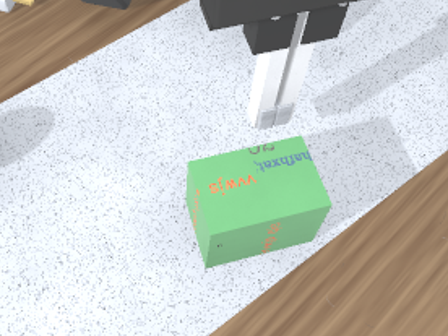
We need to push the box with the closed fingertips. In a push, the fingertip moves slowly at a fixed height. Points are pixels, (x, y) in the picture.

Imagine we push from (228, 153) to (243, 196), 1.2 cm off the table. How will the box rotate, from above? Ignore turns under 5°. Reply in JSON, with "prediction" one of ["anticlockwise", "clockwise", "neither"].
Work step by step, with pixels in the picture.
In the picture, it goes mostly down.
The center of mass is at (252, 203). Projected to the push's height, it's at (249, 213).
The push's line passes through the center of mass.
Pushing down, through the center of mass, slides it with almost no turn.
Answer: {"prediction": "neither"}
